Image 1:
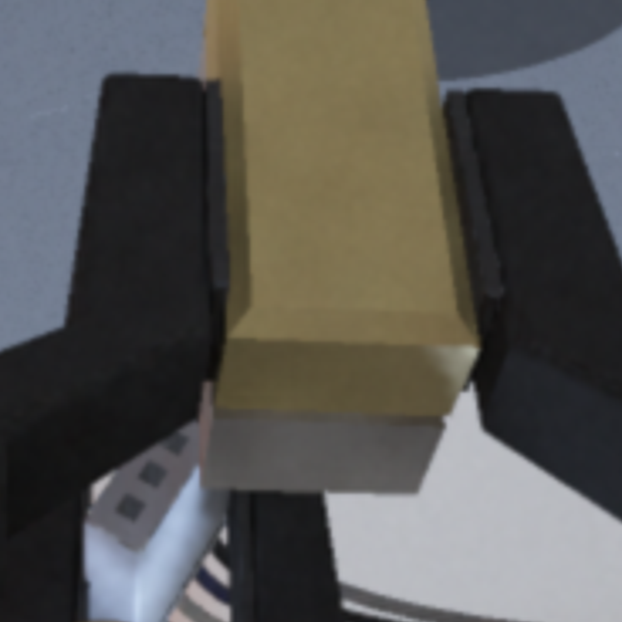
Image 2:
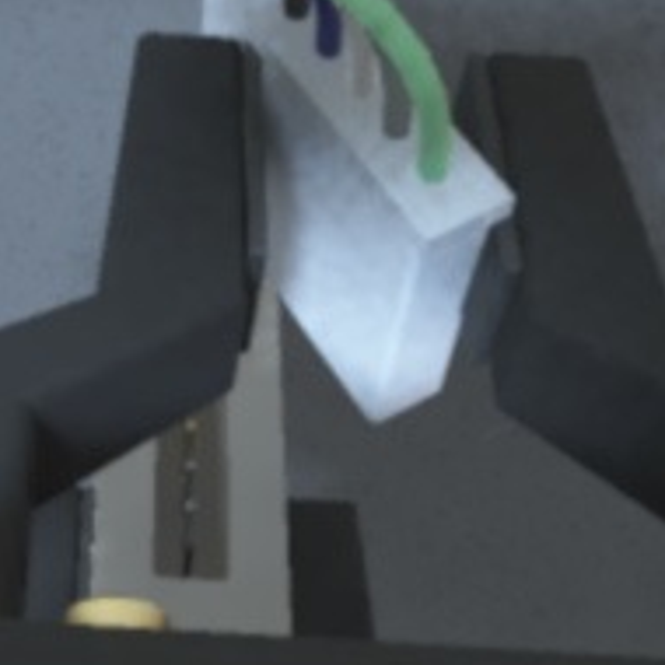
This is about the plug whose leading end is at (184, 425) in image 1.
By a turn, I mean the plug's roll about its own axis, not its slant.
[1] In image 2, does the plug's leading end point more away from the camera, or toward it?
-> Away
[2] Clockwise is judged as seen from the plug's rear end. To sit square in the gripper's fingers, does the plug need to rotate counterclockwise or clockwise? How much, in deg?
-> Clockwise, 31°
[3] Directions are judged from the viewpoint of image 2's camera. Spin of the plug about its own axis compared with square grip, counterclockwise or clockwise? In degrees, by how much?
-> Counterclockwise, 31°
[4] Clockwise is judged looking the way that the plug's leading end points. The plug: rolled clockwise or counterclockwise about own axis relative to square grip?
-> Counterclockwise
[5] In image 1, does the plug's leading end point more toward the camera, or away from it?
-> Toward
